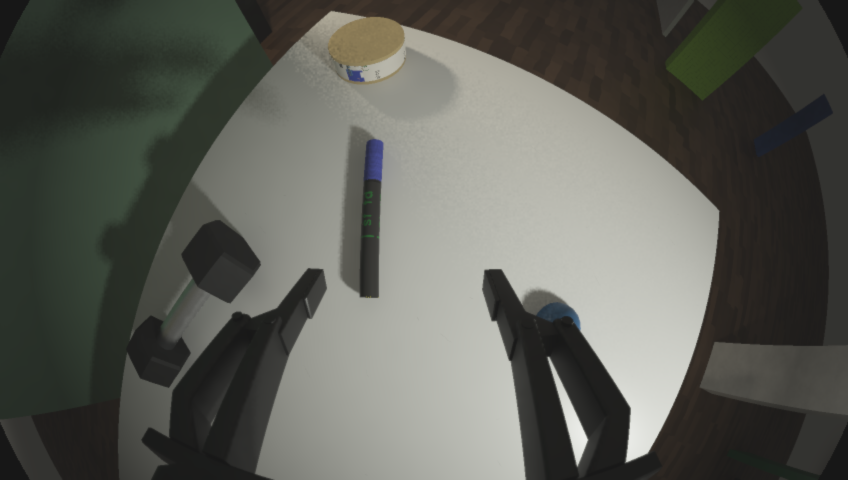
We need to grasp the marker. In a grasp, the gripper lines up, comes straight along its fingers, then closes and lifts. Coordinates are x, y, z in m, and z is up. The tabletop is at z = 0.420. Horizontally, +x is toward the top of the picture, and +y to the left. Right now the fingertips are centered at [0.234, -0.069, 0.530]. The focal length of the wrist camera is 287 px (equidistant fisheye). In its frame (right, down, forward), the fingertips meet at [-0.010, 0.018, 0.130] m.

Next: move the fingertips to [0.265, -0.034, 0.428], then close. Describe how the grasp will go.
It's held firmly, and lifts cleanly.

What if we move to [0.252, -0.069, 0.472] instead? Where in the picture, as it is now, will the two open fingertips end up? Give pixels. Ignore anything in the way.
[355, 257] and [464, 257]

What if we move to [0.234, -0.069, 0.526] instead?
[328, 279] and [481, 280]

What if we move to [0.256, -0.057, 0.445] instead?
[349, 256] and [444, 256]

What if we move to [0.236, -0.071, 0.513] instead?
[341, 276] and [480, 277]
